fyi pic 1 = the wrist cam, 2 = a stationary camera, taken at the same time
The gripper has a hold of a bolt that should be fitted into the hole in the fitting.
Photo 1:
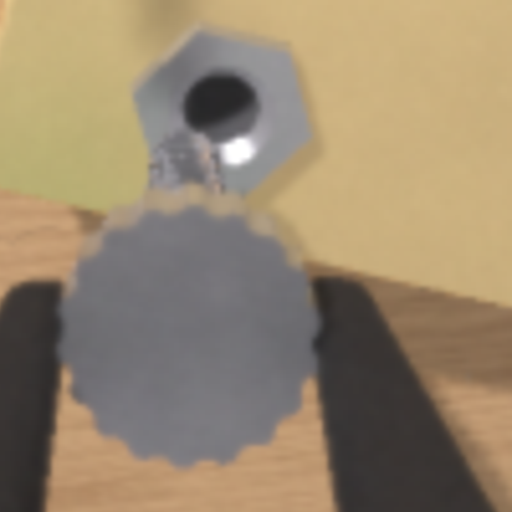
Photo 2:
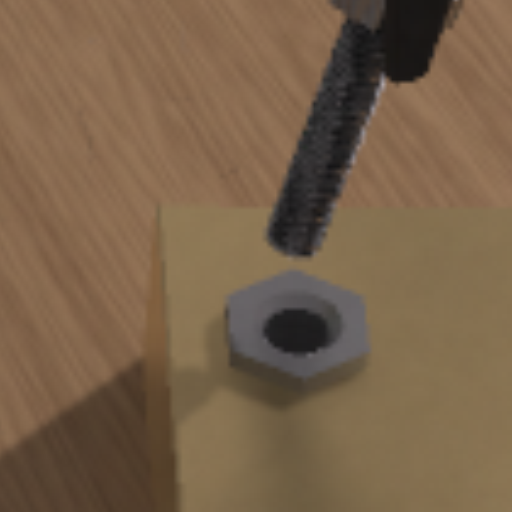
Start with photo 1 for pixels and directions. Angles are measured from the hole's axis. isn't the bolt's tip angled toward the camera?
no

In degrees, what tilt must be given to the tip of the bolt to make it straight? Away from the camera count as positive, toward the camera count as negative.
-14.1°

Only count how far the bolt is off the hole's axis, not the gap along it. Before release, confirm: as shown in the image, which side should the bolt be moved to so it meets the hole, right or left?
Right
